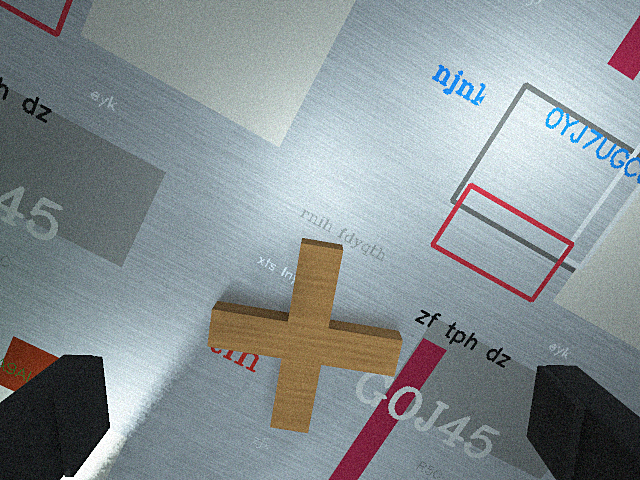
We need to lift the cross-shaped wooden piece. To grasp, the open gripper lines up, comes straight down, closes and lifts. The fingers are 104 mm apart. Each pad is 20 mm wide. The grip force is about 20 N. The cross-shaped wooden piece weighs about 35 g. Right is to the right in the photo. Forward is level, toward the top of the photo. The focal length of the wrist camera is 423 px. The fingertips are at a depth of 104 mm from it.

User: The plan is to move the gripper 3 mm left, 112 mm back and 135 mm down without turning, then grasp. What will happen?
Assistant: It's held firmly, and lifts cleanly.

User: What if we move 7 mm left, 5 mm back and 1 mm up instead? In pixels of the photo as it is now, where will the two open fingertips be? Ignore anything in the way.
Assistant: (79, 414) and (501, 423)

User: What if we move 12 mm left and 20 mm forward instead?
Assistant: (45, 315) and (488, 324)

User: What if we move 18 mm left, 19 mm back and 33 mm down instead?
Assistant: (109, 384) and (421, 391)

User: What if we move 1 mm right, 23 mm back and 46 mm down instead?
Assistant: (181, 373) and (467, 379)
